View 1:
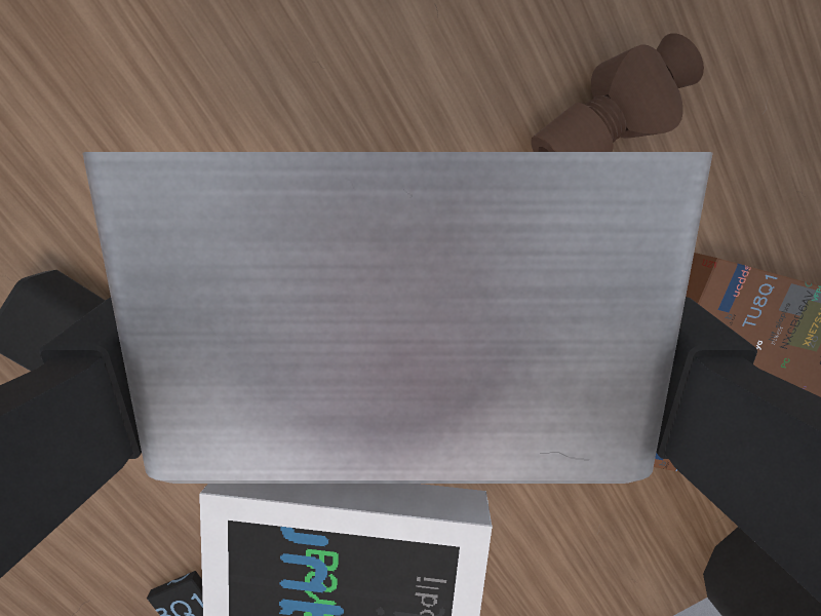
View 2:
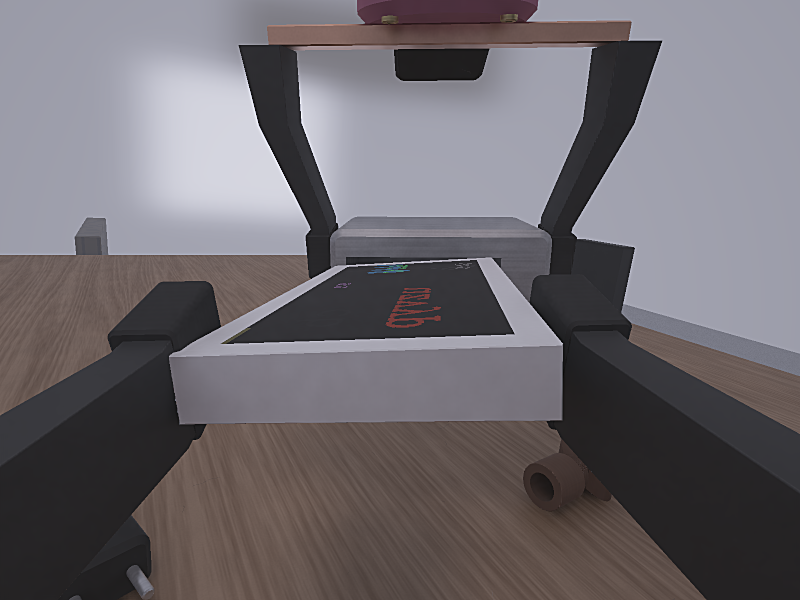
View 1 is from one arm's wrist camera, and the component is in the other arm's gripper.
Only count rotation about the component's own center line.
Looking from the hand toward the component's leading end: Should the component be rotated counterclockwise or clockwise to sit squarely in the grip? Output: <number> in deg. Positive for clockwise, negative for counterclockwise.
3

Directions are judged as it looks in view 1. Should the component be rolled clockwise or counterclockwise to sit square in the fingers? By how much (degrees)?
counterclockwise, 3 degrees

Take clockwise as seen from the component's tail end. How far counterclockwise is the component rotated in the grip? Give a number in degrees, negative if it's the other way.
3

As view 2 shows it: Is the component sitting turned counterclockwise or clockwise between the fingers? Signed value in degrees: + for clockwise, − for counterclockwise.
-3
